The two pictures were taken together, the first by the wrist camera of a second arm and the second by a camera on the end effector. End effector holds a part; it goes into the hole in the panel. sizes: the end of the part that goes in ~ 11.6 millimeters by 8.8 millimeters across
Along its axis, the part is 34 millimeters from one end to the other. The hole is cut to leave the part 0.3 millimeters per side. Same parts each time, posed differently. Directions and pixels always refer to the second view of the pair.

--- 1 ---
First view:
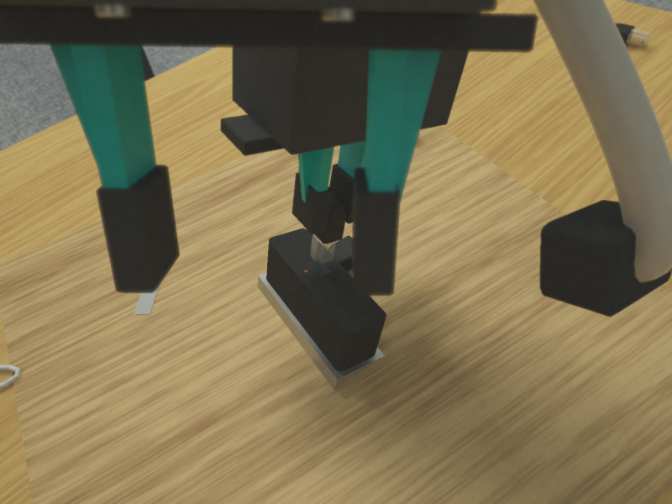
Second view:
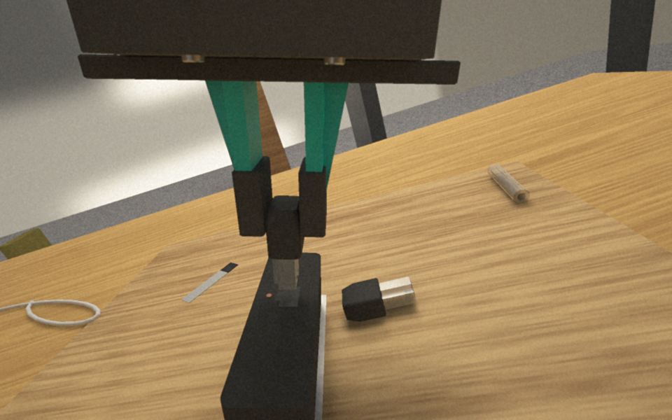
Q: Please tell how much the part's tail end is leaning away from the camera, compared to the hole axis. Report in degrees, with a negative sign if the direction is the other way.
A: 0
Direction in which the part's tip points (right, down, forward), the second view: [-0.02, 0.91, 0.42]
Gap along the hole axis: 7.9 mm

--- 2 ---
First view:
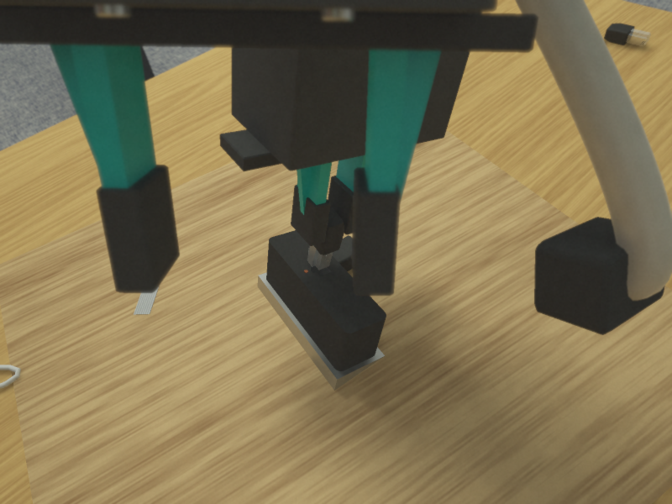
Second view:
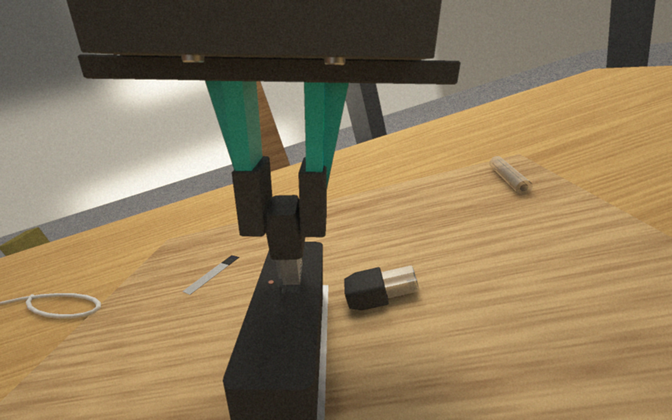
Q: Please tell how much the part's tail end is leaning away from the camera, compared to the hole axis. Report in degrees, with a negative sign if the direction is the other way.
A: -8
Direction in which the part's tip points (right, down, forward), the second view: [0.03, 0.84, 0.55]
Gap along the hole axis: 2.6 mm

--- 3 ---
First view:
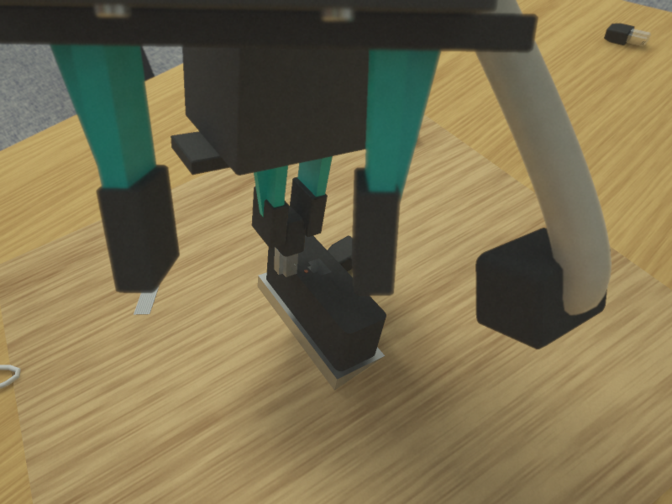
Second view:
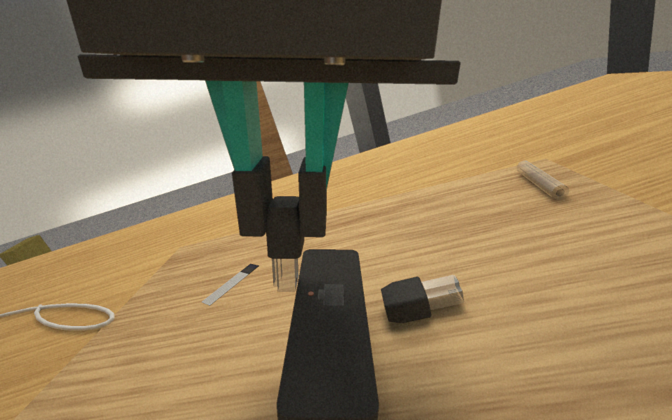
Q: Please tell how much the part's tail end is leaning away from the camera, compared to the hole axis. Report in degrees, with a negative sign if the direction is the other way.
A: 4
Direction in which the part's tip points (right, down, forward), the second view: [-0.01, 0.94, 0.33]
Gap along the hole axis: 0.5 mm
